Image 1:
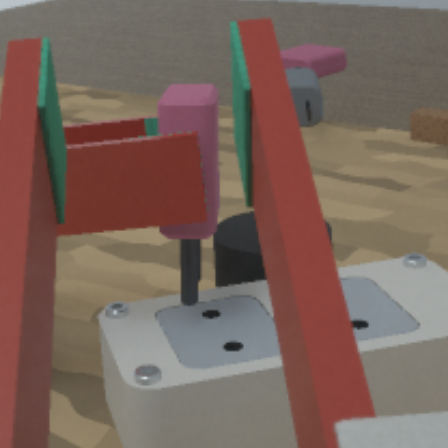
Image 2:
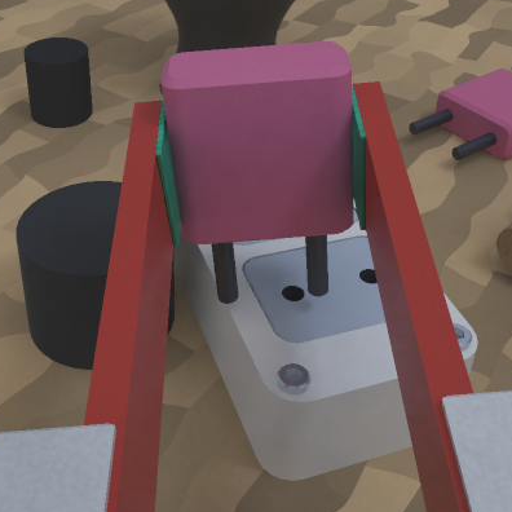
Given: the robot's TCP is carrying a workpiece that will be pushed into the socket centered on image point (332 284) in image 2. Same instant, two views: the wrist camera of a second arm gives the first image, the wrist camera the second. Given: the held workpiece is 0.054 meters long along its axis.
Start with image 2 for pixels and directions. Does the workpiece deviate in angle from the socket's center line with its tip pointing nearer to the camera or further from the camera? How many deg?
Nearer, 2 degrees

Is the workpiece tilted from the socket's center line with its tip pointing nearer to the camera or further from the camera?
Nearer

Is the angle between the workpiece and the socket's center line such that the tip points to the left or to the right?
Right

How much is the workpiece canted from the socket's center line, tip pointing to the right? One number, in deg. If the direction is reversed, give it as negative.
7

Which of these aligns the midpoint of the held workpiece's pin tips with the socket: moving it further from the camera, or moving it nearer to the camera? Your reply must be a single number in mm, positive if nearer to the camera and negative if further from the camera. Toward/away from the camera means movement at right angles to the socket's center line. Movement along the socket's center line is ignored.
-10.2

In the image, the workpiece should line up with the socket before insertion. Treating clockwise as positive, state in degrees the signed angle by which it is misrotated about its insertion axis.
+18°

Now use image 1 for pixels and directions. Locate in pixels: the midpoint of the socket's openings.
(221, 329)

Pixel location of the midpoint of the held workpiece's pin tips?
(191, 291)

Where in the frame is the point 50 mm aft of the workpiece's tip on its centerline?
(189, 105)

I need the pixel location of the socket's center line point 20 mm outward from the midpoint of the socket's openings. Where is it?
(217, 256)

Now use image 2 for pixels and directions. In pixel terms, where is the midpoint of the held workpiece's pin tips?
(273, 294)

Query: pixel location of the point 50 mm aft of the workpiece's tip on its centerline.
(256, 79)

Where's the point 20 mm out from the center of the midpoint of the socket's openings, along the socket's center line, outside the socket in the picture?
(341, 212)

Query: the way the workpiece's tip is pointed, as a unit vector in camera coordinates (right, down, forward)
[0.07, 0.86, 0.50]

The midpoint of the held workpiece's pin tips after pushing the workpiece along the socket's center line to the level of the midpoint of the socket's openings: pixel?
(272, 309)

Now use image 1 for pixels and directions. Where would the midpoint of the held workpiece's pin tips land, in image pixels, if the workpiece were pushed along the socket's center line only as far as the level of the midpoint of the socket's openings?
(192, 306)
